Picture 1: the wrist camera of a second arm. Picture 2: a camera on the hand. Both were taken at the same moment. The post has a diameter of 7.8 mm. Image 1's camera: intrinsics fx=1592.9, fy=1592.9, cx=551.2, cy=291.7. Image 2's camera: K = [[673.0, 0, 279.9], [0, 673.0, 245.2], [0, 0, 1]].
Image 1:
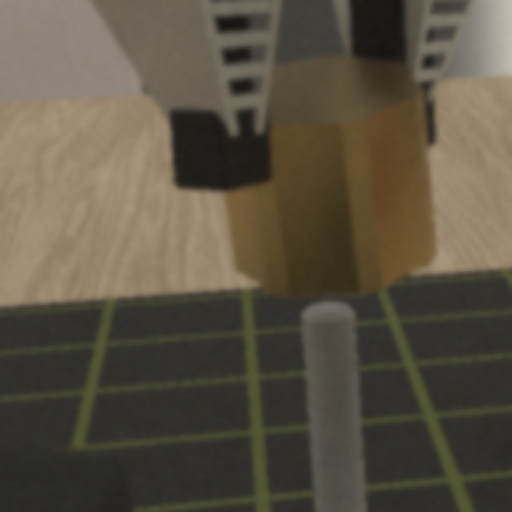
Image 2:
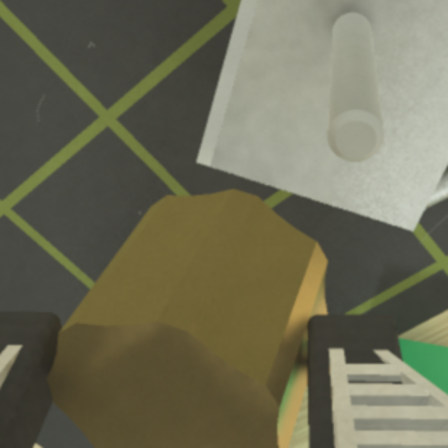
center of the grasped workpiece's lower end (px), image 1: (337, 255)
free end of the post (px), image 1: (327, 307)
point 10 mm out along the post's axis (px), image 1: (323, 243)
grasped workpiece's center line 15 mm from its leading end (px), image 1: (325, 153)
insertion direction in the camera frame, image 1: [0.02, 0.96, 0.27]
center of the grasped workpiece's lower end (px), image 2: (231, 274)
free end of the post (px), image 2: (355, 139)
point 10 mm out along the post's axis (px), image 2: (356, 173)
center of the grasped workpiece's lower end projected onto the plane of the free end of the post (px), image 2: (243, 221)
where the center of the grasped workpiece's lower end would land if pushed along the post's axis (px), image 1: (343, 348)

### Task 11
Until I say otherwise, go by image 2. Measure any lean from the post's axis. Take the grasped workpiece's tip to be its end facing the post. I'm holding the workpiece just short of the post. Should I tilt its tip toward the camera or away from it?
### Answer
Away from the camera.

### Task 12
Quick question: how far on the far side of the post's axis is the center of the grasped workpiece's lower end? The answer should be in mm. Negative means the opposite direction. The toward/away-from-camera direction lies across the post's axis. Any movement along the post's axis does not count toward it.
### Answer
15.4

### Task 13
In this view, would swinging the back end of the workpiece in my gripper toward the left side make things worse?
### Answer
Yes

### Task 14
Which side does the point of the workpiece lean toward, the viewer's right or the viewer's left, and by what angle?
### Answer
The viewer's right, 10°

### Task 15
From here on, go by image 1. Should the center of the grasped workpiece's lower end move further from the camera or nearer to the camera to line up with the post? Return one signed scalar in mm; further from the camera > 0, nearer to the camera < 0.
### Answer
21.1

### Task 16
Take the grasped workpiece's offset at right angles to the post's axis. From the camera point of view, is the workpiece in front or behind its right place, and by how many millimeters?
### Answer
In front, 21.1 mm
